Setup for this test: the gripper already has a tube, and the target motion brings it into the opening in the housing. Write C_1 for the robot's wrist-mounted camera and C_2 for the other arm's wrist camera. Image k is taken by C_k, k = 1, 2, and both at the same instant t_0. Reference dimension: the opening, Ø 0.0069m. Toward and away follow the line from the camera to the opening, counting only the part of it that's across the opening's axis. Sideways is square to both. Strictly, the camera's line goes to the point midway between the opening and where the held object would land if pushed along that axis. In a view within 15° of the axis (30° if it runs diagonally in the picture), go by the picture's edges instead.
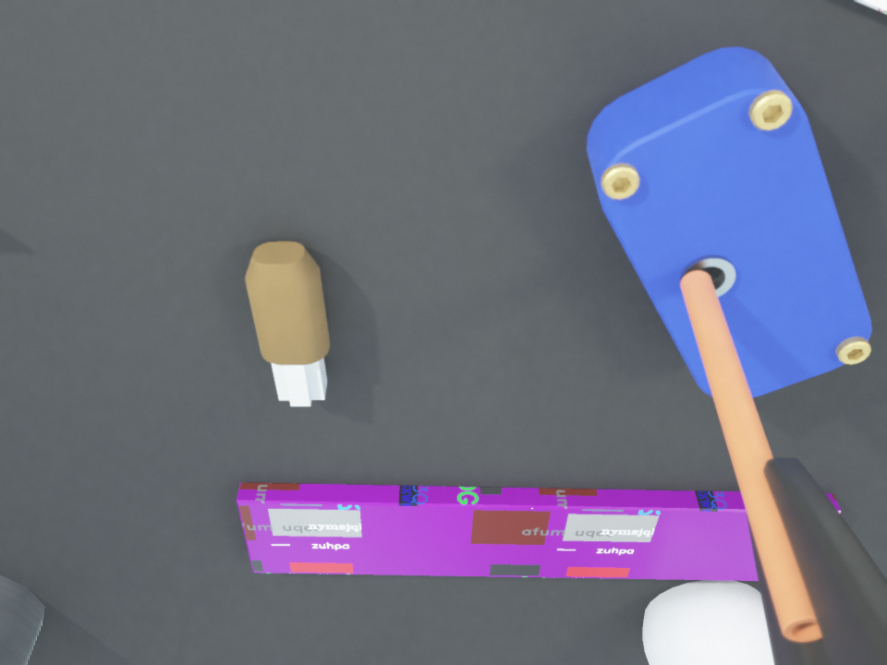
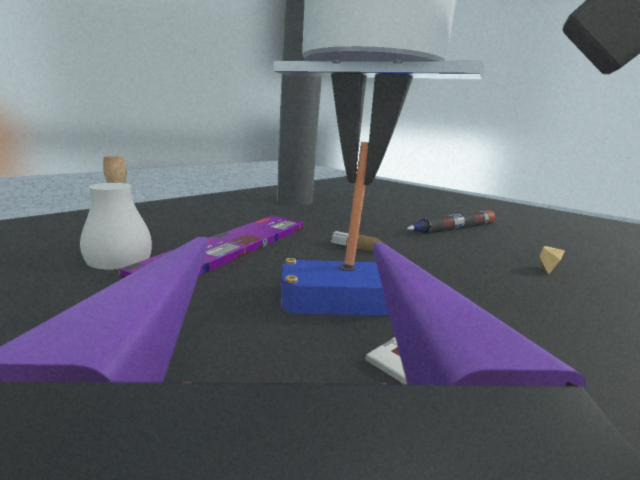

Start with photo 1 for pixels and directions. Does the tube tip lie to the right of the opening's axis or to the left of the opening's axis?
left

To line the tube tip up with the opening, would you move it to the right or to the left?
right

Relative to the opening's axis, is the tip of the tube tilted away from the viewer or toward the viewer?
away

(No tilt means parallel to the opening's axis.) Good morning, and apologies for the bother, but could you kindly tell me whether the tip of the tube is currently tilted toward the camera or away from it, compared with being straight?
Away

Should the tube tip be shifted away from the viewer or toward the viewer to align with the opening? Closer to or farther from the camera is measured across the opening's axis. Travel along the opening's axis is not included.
away
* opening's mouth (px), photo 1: (708, 279)
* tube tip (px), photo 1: (695, 282)
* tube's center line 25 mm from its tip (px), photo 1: (722, 365)
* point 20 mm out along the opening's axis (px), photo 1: (734, 345)
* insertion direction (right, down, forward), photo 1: [0.00, -0.67, 0.75]
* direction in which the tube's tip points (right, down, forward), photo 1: [0.04, -0.65, 0.76]
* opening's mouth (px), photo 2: (347, 266)
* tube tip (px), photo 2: (349, 263)
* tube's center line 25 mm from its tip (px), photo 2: (354, 226)
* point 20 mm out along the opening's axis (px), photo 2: (349, 237)
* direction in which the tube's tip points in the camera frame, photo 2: [-0.10, 0.95, 0.29]
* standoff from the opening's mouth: 1.4 mm
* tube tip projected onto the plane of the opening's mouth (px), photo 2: (349, 265)
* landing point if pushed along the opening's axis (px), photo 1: (694, 278)

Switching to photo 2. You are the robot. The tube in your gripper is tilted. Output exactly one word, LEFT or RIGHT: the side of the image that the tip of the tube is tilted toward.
LEFT

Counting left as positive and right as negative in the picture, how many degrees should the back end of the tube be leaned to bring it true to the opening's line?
2°
